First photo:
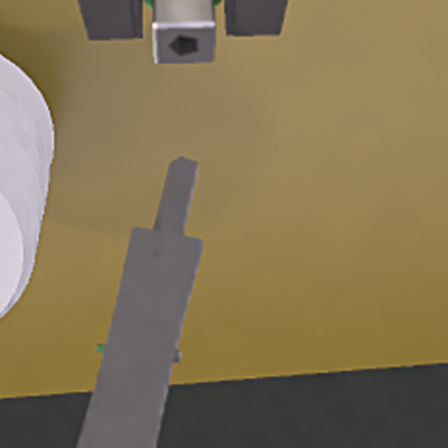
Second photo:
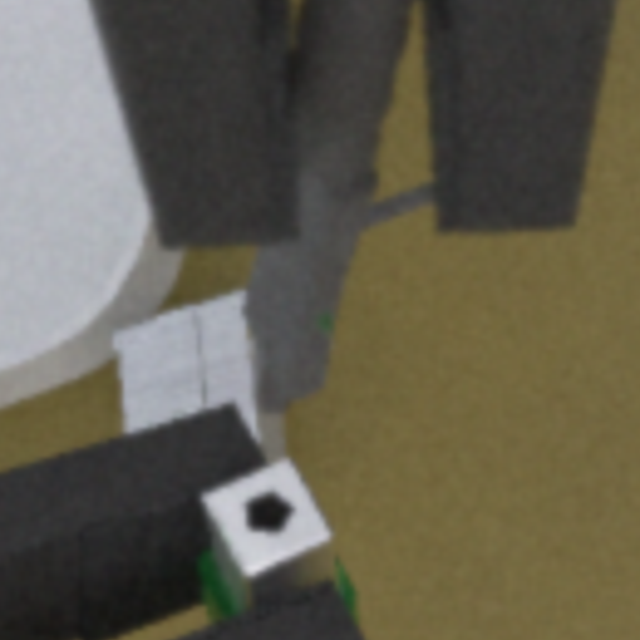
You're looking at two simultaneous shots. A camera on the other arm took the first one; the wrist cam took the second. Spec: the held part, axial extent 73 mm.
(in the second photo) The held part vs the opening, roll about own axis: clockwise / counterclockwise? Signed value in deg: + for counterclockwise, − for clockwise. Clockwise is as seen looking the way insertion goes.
0
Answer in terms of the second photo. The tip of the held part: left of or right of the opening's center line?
Right
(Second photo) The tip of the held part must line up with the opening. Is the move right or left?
Left
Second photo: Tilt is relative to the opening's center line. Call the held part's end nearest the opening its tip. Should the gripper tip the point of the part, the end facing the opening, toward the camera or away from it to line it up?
Toward the camera
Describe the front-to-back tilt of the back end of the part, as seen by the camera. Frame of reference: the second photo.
Leaning toward the camera
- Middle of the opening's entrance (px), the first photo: (184, 45)
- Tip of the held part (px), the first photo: (185, 164)
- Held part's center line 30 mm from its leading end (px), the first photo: (122, 422)
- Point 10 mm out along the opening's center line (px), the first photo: (186, 106)
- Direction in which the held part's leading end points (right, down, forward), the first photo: [0.22, -0.74, 0.63]
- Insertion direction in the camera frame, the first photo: [-0.01, -0.72, 0.69]
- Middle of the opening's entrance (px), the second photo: (268, 512)
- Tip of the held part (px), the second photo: (272, 394)
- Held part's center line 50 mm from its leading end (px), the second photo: (341, 79)
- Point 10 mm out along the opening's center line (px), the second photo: (259, 450)
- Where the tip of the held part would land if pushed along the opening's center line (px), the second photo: (286, 507)
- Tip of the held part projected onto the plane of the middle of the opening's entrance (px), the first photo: (182, 53)
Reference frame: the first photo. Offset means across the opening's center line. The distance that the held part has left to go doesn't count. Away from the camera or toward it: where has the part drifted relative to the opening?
Away from it
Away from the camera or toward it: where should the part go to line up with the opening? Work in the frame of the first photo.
Toward it
